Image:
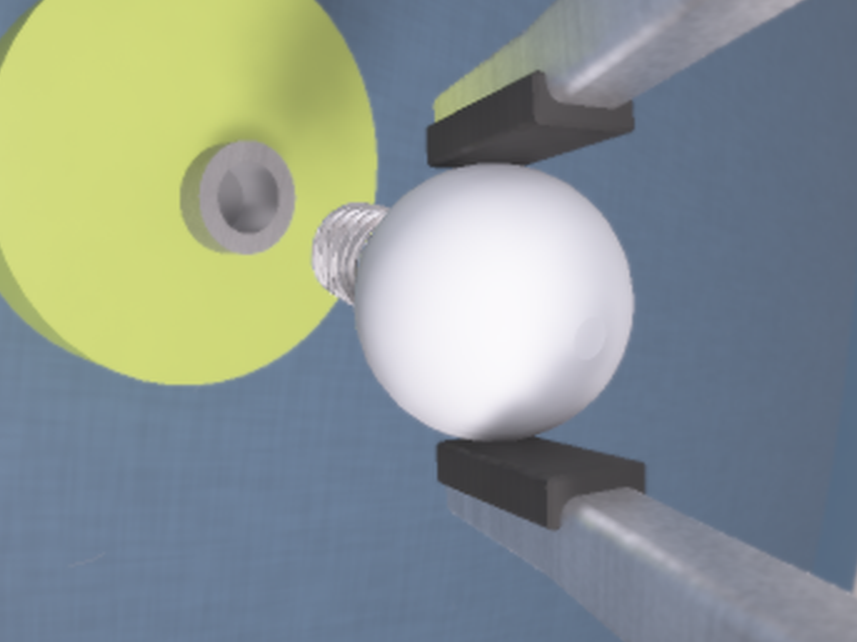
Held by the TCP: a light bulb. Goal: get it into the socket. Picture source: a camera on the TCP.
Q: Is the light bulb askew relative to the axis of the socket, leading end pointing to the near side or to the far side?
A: Far side
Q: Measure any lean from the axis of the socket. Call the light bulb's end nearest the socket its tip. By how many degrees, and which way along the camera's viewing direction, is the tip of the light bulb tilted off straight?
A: 10.6° away from the camera
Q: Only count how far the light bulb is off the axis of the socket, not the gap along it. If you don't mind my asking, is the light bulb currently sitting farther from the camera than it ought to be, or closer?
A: closer
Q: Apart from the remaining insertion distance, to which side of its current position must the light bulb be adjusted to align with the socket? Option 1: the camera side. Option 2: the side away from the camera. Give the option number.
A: 2
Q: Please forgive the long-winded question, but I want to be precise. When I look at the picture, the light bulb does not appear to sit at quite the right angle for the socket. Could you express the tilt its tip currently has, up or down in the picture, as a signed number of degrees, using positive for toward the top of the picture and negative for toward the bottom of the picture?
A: +8.2°
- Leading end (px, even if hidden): (353, 250)
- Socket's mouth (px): (249, 197)
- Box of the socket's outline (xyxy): [217, 161, 279, 233]
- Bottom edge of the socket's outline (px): (249, 233)
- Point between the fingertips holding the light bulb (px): (474, 303)
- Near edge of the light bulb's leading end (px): (312, 249)
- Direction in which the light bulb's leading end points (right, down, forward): [-0.55, -0.21, 0.81]
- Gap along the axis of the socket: 62 mm
